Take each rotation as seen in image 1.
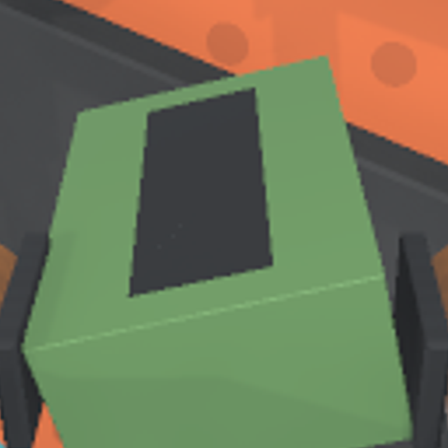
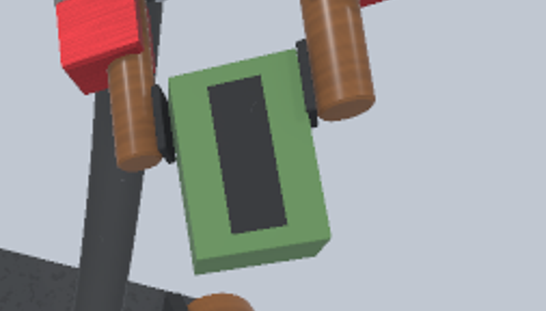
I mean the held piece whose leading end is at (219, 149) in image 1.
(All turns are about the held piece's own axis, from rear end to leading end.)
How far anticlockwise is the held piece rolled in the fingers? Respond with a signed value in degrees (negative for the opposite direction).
13
